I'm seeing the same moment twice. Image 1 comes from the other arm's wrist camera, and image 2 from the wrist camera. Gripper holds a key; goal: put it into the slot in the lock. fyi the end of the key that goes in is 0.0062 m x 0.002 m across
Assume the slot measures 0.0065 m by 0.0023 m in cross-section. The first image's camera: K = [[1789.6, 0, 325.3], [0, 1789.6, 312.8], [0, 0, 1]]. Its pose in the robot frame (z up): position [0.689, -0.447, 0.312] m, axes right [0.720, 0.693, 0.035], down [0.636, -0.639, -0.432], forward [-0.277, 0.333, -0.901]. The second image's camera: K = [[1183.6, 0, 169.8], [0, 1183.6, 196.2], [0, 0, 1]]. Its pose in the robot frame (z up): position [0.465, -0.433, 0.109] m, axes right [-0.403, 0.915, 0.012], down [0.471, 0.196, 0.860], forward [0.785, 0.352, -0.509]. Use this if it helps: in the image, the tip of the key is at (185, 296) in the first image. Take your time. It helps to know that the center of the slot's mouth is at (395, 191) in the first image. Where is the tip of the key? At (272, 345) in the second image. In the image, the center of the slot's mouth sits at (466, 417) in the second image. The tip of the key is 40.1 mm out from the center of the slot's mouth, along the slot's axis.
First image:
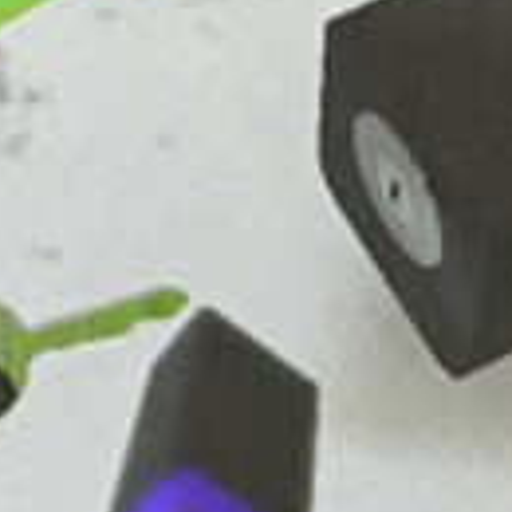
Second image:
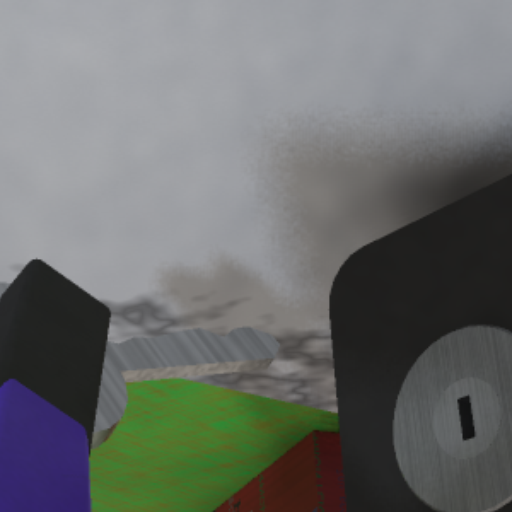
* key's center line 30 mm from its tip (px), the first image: (20, 349)
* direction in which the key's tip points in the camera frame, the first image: [0.81, -0.28, 0.51]
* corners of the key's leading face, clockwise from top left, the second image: (271, 335), (280, 344), (272, 355), (264, 345)
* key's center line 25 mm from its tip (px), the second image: (128, 356)
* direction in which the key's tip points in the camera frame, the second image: [0.72, 0.04, 0.69]
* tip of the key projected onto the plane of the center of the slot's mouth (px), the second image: (464, 413)
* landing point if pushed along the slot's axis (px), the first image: (395, 194)

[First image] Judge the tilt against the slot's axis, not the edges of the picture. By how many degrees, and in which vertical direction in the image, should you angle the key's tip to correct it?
7° up

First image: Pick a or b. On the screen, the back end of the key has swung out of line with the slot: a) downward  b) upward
b

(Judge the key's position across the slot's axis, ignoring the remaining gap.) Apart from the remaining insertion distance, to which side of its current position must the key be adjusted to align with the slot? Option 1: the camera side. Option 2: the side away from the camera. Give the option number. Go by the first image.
1

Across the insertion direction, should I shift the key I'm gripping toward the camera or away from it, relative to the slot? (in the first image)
I should shift it toward the camera.

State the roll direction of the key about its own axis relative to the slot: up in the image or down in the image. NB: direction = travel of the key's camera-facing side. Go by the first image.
up

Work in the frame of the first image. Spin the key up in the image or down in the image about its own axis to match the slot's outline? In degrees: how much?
down, 28°

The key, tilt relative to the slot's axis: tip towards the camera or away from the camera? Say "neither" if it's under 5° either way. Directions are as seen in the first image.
away

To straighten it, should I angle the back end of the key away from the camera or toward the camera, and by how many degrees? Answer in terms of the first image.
Away from the camera, 17 degrees

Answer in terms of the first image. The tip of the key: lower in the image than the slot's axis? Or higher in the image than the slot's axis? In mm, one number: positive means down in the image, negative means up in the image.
1

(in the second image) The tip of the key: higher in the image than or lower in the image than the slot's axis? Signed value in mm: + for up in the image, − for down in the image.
1
